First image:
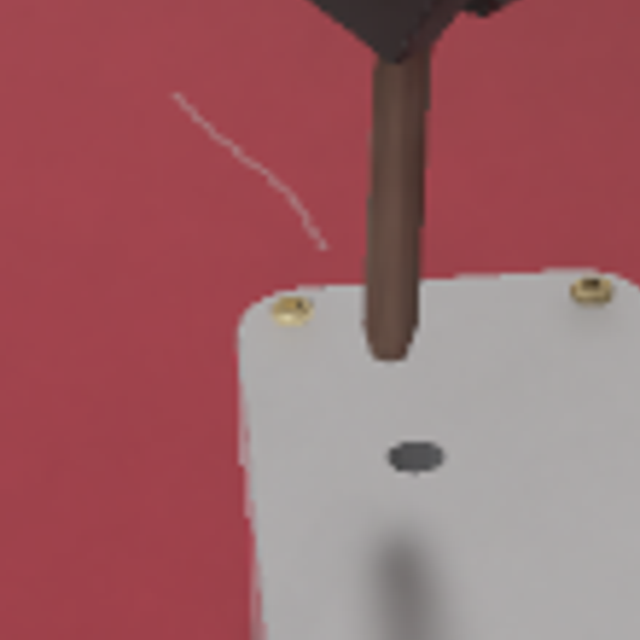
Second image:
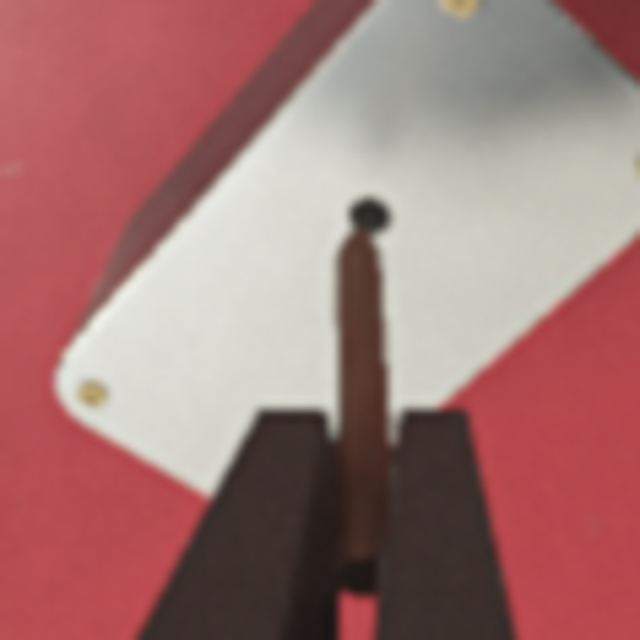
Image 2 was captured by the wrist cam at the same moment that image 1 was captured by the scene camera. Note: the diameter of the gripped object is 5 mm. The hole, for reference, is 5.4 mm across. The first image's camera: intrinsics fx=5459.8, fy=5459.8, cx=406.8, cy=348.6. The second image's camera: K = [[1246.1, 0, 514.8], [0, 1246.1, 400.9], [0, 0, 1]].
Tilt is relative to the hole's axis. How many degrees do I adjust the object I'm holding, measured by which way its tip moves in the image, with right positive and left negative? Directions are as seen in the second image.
6.3°
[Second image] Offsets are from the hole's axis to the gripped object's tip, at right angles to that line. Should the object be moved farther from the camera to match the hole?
Yes
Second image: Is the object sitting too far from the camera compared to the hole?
No
